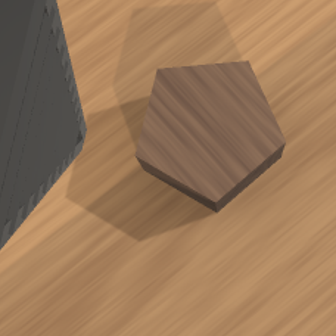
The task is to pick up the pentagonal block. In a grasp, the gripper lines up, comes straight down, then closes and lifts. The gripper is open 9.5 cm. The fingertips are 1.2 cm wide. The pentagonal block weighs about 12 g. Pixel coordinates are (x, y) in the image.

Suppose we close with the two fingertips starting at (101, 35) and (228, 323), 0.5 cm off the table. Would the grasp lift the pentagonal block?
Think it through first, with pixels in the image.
Way in: clear.
The fingers overlap it by 1.3 cm from their tips.
They meet a corner or a slope.
That's too steep for friction to hold.
Answer: No
